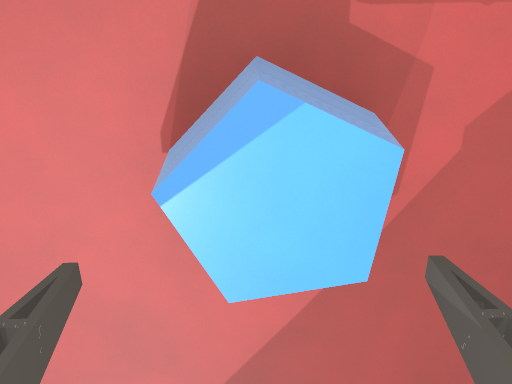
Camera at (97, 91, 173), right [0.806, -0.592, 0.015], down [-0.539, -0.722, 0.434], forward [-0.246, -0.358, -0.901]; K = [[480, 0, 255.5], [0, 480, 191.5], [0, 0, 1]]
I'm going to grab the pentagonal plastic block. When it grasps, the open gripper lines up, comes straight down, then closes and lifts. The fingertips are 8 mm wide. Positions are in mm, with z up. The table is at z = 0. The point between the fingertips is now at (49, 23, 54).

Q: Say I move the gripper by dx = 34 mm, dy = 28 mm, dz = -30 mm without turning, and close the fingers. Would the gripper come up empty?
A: Yes

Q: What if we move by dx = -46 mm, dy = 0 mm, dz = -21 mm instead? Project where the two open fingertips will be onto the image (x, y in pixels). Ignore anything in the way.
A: (8, 301) and (294, 296)

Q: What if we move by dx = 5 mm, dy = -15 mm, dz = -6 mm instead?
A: (131, 284) and (455, 278)
